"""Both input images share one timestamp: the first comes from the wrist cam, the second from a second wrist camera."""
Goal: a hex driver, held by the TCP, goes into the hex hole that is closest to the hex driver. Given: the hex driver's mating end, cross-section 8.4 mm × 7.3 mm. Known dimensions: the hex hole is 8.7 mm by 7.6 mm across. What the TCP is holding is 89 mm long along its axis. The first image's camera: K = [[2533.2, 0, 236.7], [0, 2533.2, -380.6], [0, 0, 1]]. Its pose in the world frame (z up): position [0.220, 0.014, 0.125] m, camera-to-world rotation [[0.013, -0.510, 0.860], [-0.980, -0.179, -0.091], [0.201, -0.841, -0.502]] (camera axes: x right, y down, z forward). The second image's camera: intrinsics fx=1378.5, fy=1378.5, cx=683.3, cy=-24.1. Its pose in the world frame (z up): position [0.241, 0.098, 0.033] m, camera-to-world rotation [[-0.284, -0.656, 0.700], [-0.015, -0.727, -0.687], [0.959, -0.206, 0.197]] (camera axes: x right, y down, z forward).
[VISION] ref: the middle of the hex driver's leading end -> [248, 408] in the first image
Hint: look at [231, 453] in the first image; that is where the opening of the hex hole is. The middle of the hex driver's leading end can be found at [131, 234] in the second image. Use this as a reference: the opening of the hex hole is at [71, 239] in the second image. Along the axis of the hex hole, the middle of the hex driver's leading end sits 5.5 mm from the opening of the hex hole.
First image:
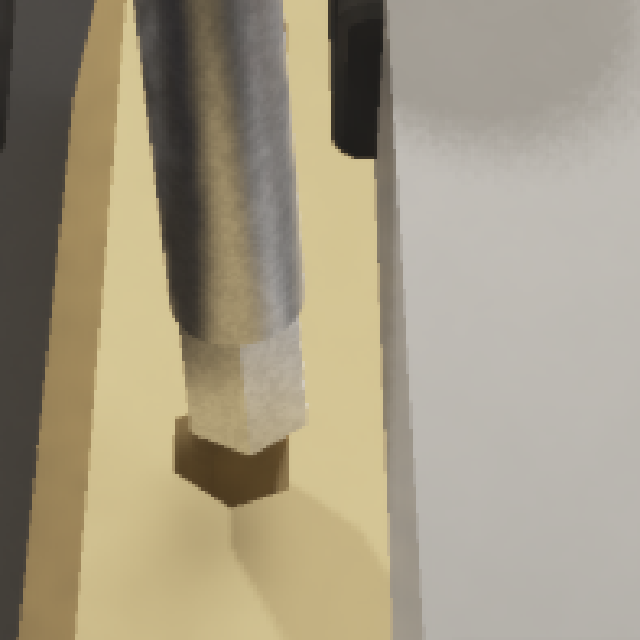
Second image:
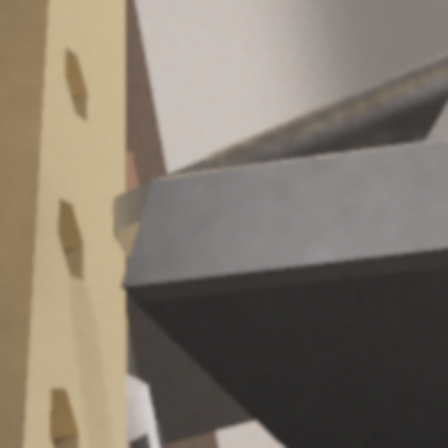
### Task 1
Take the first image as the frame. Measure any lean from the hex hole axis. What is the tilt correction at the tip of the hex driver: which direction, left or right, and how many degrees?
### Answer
Left, 15°

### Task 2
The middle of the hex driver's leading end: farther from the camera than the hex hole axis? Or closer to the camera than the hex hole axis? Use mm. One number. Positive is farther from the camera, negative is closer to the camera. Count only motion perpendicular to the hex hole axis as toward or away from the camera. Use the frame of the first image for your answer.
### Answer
-1

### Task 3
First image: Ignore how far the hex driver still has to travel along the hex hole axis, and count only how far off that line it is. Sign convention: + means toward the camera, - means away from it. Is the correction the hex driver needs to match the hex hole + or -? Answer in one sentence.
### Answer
The correction is -.
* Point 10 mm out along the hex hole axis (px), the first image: [263, 345]
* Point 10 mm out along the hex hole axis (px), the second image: [178, 214]
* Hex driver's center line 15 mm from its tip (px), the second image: [275, 173]
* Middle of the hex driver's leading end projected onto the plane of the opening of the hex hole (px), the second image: [70, 248]
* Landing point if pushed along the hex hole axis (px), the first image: [231, 467]
